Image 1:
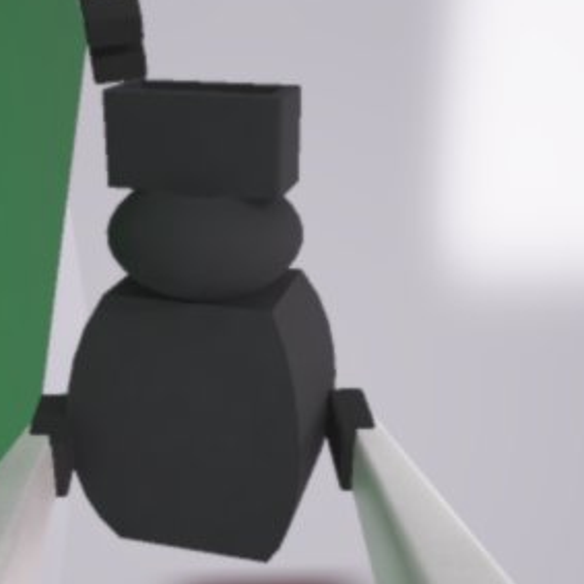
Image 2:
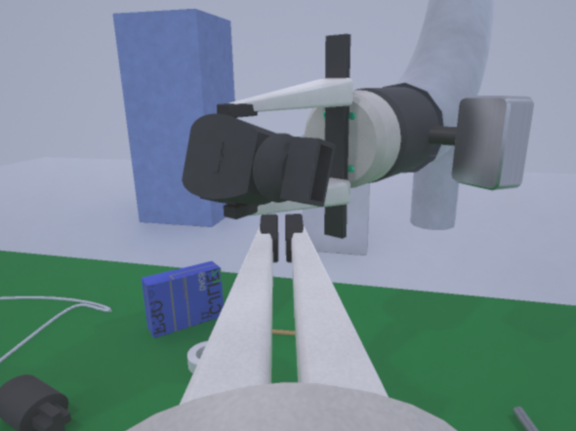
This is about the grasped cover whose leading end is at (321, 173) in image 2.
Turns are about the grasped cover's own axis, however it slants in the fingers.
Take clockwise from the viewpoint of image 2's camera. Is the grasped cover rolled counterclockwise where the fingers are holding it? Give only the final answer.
no
